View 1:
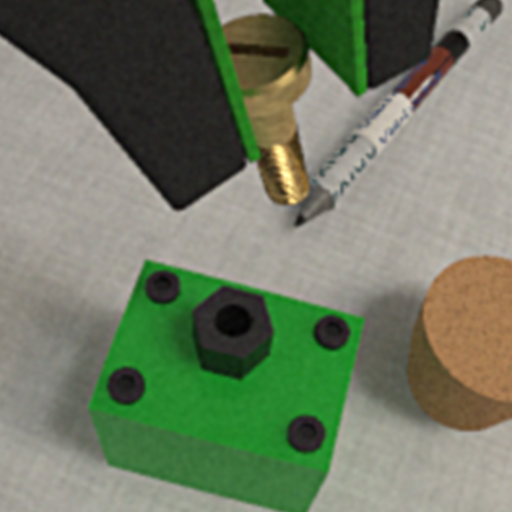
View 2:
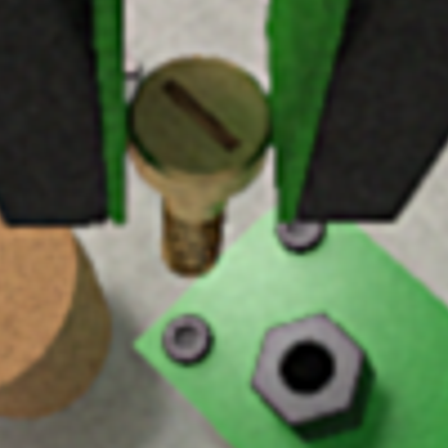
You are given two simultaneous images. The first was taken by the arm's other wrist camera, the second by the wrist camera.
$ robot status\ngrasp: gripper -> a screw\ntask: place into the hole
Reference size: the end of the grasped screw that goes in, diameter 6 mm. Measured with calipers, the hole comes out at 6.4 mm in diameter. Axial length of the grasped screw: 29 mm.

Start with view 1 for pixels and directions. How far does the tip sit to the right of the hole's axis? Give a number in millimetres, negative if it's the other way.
4.9
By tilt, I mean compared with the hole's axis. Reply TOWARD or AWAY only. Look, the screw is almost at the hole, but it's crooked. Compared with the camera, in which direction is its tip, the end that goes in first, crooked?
AWAY
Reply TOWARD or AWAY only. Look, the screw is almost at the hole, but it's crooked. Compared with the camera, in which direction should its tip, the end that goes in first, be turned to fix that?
TOWARD
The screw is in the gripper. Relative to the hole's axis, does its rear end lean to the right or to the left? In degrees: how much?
left, 13.4°
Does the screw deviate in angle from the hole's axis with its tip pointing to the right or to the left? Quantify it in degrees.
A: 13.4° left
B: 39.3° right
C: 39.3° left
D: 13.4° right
D
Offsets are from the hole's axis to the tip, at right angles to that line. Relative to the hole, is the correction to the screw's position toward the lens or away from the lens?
Toward the lens
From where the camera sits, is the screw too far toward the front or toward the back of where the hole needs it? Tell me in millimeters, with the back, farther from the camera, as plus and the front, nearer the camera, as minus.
+1.7 mm
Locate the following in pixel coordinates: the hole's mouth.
[233, 319]
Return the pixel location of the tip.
[287, 187]
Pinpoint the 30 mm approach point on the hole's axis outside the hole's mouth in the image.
[246, 213]
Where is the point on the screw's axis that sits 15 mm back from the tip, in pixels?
[270, 124]
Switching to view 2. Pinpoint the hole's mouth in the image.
[306, 367]
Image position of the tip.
[190, 251]
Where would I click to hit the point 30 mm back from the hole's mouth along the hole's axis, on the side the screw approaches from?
[251, 281]
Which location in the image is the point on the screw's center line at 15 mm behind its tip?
[195, 188]
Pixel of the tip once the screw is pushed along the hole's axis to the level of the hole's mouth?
[266, 356]
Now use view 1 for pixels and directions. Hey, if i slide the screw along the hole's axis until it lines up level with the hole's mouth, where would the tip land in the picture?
[262, 314]
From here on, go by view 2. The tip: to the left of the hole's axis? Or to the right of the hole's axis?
left
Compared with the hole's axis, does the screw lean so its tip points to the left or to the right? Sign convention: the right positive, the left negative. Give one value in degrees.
-16.9
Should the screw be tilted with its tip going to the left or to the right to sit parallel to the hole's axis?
right
